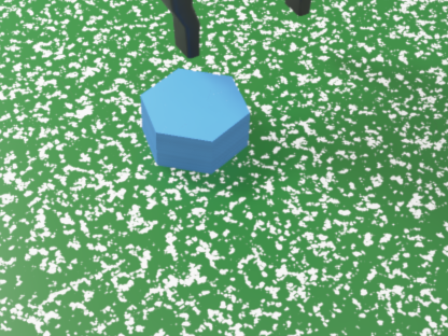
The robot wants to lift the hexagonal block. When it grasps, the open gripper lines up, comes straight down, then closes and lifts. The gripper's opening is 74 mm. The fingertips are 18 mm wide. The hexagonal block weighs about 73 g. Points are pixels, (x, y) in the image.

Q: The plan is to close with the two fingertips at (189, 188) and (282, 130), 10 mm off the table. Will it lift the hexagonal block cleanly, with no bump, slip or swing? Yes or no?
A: No
